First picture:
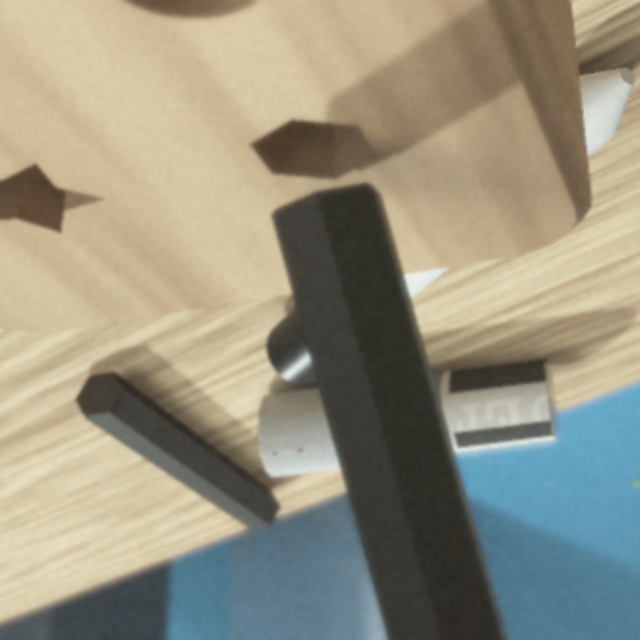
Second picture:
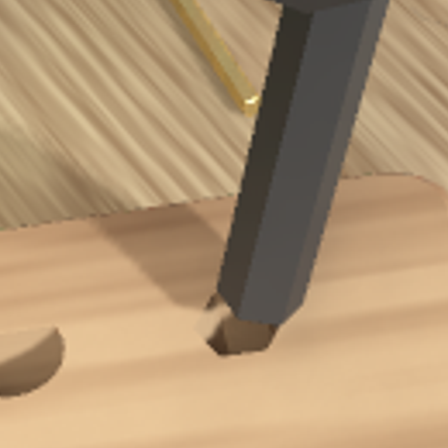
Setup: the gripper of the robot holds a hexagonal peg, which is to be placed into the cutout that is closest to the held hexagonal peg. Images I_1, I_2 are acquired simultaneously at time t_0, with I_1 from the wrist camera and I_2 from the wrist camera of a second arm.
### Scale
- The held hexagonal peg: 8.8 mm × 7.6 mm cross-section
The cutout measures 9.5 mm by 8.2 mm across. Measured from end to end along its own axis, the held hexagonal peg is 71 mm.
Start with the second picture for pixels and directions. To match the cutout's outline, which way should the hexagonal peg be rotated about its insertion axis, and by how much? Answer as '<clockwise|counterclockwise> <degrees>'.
counterclockwise 6
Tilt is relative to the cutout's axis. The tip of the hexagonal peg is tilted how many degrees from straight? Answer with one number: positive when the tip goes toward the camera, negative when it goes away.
+7°
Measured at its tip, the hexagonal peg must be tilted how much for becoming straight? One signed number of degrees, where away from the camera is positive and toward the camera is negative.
+7°
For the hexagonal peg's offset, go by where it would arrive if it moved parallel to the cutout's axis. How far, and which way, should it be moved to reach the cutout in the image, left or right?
2.4 mm left
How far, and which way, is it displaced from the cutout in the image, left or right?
2.4 mm right
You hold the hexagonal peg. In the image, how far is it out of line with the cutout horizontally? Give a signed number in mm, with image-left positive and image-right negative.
-2.4 mm
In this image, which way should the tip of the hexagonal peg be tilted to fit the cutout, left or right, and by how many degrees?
Right, 21 degrees
